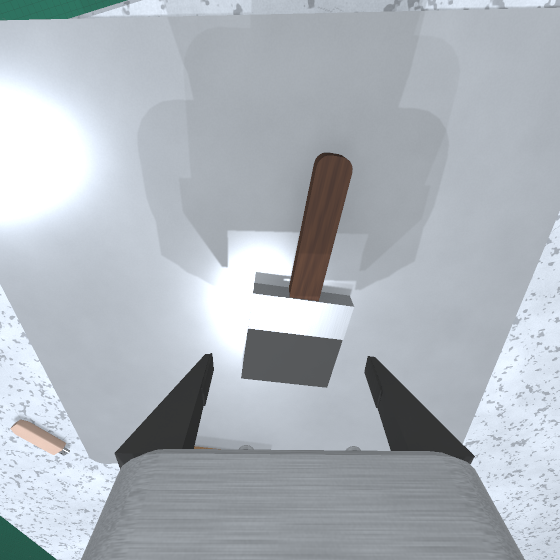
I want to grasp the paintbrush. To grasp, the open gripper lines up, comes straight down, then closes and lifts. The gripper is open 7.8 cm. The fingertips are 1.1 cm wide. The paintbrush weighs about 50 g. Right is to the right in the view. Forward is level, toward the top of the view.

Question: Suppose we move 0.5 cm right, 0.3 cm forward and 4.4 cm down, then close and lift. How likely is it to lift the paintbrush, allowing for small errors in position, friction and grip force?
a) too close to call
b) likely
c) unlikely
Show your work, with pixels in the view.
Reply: Open fingertips: (233, 308) and (357, 310)
Their height above the table: 0.7 cm
Way in: clear.
The fingers overlap it by 0.6 cm from their tips.
Width at the pads: 6.3 cm
Once gripped, the pads press on it about 5° from head-on.
Weight: about 50 g
Center of mass: (300, 309), 0.1 cm horizontally from the middle of where it's gripped
The pads can hold that.
Answer: b

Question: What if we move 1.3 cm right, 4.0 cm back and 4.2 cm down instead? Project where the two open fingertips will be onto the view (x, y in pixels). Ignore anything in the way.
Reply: (248, 362) and (361, 364)

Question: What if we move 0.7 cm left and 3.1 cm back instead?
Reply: (206, 403) and (345, 405)

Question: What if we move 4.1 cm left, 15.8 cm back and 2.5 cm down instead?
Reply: (188, 485) and (283, 485)

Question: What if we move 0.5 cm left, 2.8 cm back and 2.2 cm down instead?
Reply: (216, 370) and (343, 372)

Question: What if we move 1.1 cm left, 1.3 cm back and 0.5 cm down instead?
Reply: (197, 372) and (341, 374)

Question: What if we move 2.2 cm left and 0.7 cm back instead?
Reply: (172, 371) and (322, 373)

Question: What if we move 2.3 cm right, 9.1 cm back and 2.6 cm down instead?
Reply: (263, 430) and (371, 432)
